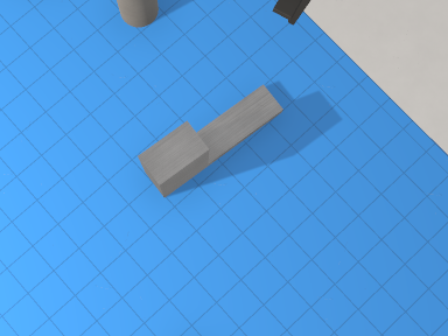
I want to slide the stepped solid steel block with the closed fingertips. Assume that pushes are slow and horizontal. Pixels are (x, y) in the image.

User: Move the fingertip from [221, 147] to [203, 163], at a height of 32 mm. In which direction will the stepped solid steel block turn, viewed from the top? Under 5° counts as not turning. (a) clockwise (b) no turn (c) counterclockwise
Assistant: a
